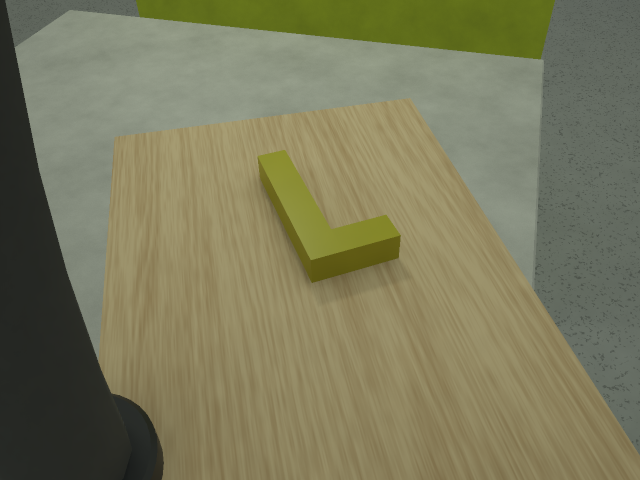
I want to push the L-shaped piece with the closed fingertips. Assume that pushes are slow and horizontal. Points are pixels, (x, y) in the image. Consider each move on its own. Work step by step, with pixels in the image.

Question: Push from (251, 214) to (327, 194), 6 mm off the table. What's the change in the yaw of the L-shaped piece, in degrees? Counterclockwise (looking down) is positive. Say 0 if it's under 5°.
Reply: Center of mass: (313, 218)
Looking along the push, its line passes 30 mm left of the center of mass.
Pushing on the left turns it clockwise.
Answer: -35

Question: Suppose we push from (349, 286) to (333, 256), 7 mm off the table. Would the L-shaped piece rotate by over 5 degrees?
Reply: Center of mass: (313, 218)
Looking along the push, its line passes 1 mm right of the center of mass.
That leaves almost no lever to turn it.
Answer: No.

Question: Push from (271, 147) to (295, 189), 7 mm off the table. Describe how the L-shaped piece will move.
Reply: Center of mass: (313, 218)
The line of the push goes through the center of mass.
That leaves almost no lever to turn it.
Answer: It slides along with almost no turn.

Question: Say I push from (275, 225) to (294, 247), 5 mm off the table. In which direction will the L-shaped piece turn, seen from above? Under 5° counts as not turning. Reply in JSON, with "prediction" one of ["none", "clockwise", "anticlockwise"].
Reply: Center of mass: (313, 218)
Looking along the push, its line passes 26 mm right of the center of mass.
The fingertip meets that side 78° from head-on, so it slides along it, and the force ends up near the center of mass.
Answer: {"prediction": "none"}

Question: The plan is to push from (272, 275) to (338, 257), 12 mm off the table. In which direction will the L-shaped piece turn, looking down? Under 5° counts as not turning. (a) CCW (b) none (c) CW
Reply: Center of mass: (313, 218)
Looking along the push, its line passes 49 mm right of the center of mass.
Pushing on the right turns it counterclockwise.
Answer: a

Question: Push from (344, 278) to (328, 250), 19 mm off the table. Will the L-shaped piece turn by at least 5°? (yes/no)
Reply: Center of mass: (313, 218)
Looking along the push, its line passes 4 mm left of the center of mass.
That leaves almost no lever to turn it.
Answer: no

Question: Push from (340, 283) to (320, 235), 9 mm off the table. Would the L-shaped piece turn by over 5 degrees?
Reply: Center of mass: (313, 218)
Looking along the push, its line passes 1 mm right of the center of mass.
That leaves almost no lever to turn it.
Answer: No

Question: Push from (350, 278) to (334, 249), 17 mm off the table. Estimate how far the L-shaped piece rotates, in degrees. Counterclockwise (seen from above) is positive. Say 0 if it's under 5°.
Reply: Center of mass: (313, 218)
Looking along the push, its line passes 1 mm right of the center of mass.
That leaves almost no lever to turn it.
Answer: 0
